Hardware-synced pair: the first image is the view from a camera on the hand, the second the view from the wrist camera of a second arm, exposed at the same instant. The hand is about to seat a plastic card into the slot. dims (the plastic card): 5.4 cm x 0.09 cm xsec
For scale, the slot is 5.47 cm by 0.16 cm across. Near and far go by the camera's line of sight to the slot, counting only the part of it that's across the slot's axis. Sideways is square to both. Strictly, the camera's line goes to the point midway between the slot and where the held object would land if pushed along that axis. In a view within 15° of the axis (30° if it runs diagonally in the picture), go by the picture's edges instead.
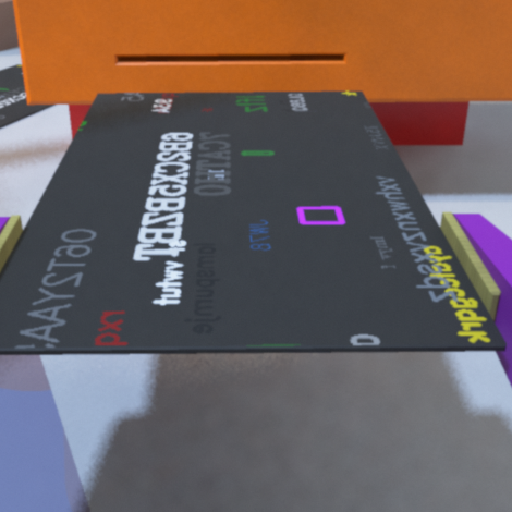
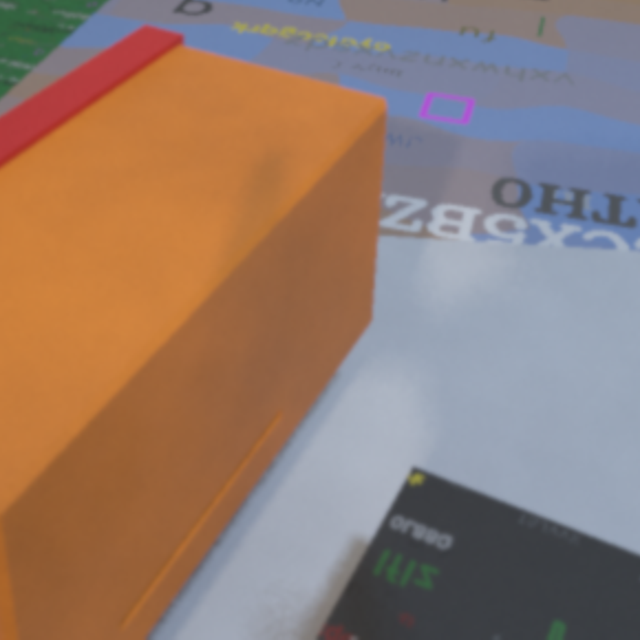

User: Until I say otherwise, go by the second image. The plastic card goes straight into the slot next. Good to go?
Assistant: Yes. It's lined up and straight, so slide it straight in.
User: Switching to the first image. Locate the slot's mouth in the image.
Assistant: (230, 59)
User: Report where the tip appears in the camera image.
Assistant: (230, 93)
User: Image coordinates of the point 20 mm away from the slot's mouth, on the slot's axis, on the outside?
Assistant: (230, 82)
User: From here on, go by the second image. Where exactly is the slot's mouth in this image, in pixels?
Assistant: (209, 509)
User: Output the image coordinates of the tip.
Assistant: (353, 573)
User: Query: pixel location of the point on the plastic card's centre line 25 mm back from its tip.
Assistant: (492, 634)
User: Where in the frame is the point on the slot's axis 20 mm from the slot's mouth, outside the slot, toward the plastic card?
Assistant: (307, 552)
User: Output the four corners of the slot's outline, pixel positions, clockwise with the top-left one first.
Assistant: (278, 413), (278, 419), (124, 626), (123, 620)
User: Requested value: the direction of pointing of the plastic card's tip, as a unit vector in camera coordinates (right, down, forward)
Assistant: [-0.89, -0.24, 0.38]
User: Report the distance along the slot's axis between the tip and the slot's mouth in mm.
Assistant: 29 mm
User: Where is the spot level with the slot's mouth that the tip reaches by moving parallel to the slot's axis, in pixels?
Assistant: (208, 509)
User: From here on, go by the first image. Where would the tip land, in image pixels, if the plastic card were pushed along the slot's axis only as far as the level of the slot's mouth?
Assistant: (229, 58)
